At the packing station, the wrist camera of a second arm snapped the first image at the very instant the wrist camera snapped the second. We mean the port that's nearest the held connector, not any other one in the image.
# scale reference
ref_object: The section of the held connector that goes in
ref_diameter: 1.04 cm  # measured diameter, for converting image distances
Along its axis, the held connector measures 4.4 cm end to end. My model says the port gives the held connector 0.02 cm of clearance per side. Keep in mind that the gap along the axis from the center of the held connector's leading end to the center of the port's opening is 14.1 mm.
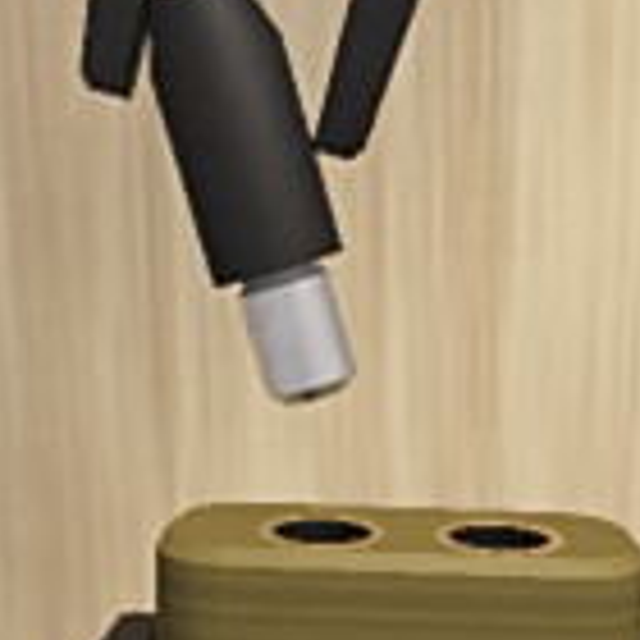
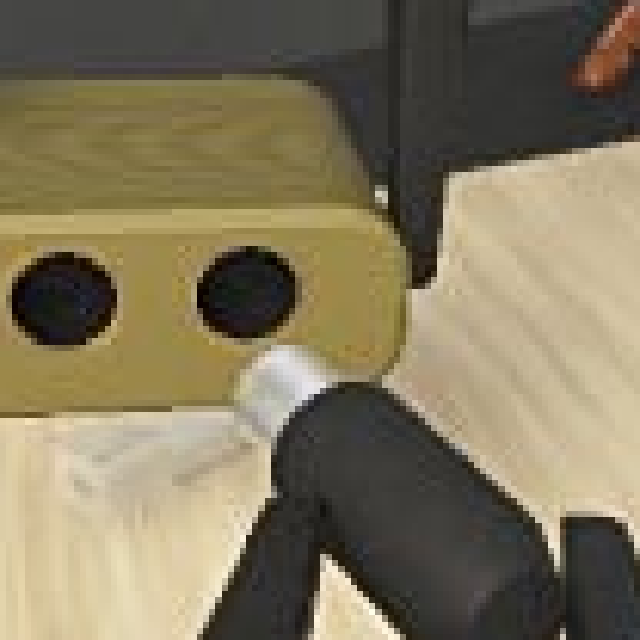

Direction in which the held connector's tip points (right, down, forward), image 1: [0.28, 0.95, 0.16]
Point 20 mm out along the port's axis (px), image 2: (273, 384)

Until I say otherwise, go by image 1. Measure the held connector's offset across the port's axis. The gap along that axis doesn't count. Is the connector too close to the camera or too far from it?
Too far

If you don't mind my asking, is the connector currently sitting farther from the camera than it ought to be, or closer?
farther
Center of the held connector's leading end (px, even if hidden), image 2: (275, 388)
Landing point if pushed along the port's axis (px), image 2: (257, 324)
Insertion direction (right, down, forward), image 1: [-0.02, 0.99, 0.16]
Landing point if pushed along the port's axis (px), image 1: (313, 523)
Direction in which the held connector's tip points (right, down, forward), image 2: [-0.48, -0.35, 0.81]
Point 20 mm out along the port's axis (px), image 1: (326, 344)

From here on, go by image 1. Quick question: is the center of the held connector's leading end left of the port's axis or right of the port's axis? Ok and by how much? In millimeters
Left, 1 mm
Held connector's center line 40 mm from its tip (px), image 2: (492, 600)
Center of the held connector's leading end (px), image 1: (316, 395)
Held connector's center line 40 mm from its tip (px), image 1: (206, 24)

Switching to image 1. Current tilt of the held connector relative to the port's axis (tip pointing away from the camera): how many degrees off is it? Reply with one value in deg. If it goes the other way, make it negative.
0
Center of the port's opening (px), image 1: (321, 531)
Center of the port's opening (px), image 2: (247, 294)
